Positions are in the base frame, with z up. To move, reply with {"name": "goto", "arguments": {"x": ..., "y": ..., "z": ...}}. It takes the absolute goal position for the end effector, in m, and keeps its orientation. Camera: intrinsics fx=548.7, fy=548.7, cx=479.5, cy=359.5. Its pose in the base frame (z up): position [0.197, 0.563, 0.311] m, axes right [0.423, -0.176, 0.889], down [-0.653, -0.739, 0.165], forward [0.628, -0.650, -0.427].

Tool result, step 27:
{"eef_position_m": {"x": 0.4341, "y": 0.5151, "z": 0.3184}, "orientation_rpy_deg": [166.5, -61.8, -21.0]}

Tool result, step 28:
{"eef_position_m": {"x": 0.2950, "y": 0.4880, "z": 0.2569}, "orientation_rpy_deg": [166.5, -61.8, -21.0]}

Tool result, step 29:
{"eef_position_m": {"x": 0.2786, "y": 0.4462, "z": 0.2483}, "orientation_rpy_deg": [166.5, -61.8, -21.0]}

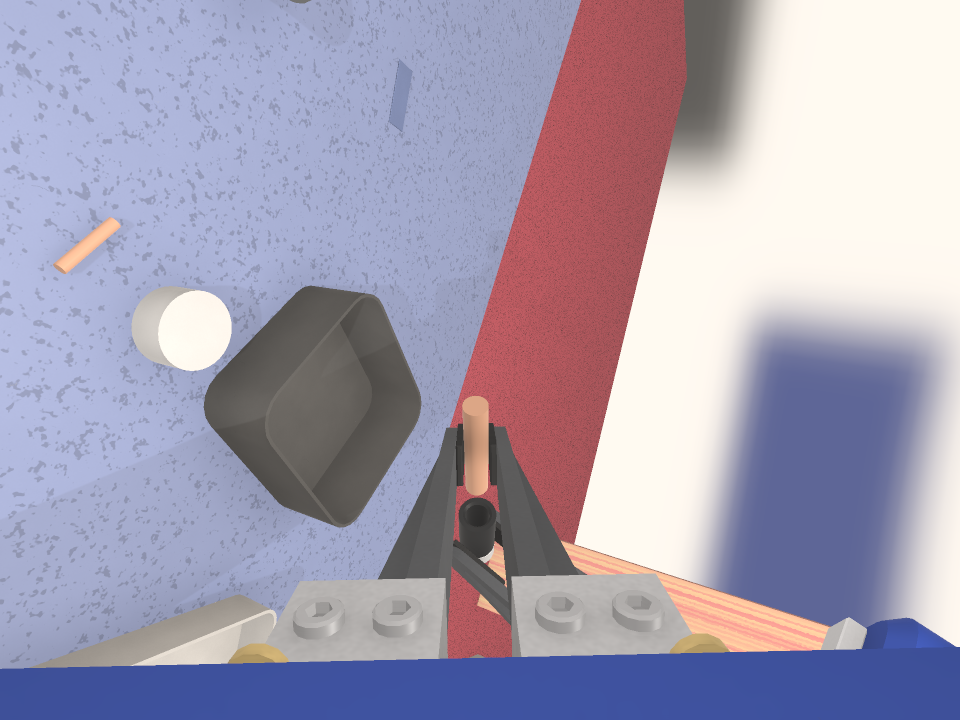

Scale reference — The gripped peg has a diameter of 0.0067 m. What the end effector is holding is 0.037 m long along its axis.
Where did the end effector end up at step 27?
{"x": 0.4341, "y": 0.5151, "z": 0.3184}
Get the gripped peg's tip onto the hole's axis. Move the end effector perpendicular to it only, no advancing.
{"name": "goto", "arguments": {"x": 0.2745, "y": 0.4457, "z": 0.2505}}
